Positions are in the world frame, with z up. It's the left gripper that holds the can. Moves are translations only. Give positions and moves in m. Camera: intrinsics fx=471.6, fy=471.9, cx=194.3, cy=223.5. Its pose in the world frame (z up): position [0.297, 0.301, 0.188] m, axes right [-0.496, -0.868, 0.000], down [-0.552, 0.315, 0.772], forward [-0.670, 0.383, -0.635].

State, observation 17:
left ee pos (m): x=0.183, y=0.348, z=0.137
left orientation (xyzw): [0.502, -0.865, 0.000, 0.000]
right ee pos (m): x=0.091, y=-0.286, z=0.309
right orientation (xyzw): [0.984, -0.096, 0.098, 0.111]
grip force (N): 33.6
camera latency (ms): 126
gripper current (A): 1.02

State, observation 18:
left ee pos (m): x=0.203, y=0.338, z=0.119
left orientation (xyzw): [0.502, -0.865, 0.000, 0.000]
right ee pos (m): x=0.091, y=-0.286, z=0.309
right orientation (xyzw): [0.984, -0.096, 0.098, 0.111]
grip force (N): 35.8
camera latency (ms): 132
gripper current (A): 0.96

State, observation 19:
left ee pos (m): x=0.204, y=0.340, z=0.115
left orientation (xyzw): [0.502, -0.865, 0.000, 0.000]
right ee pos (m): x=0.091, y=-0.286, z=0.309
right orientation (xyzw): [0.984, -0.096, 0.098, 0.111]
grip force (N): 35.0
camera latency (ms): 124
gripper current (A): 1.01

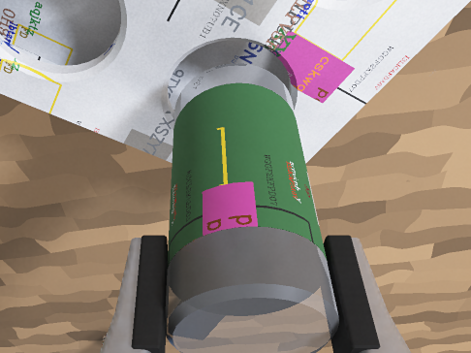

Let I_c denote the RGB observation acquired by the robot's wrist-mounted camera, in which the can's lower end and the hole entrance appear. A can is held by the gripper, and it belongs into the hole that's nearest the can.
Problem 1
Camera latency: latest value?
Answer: 124 ms
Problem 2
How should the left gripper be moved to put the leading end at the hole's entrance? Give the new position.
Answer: x=0.202, y=0.342, z=0.104
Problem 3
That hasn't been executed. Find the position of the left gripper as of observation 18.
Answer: x=0.203, y=0.338, z=0.119
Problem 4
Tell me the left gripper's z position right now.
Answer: 0.115 m
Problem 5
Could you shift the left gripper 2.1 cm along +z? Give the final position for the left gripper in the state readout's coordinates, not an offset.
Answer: x=0.204, y=0.340, z=0.136
